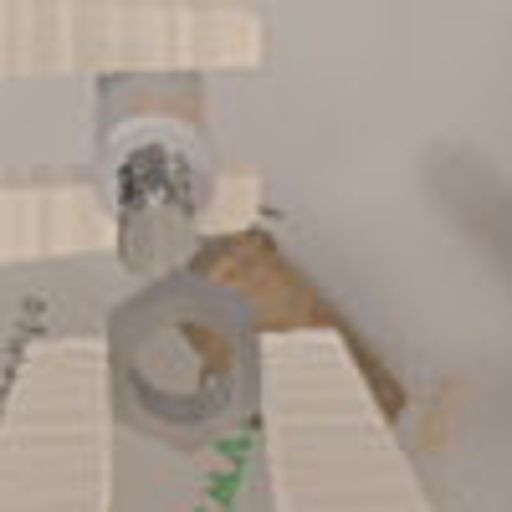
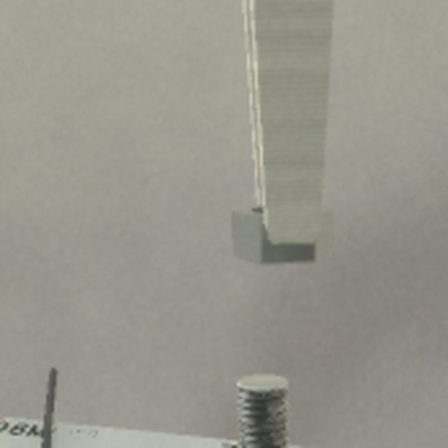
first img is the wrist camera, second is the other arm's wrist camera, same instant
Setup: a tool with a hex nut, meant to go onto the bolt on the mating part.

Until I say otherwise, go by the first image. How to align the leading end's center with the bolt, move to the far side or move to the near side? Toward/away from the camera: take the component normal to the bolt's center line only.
near side
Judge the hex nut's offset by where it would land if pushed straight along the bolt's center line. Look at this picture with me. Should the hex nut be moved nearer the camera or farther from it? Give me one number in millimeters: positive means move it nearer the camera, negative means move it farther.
+2.6 mm
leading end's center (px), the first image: (182, 344)
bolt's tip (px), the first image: (157, 242)
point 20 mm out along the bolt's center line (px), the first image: (160, 345)
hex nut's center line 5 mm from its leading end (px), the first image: (184, 373)
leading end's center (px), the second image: (283, 257)
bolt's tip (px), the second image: (262, 381)
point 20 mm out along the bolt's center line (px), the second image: (259, 198)
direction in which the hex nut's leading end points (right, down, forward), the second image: [0.02, 0.95, 0.31]
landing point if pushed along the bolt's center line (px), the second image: (284, 376)
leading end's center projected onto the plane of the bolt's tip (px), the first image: (178, 275)
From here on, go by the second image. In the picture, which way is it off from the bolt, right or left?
right
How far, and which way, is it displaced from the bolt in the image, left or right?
2.5 mm right
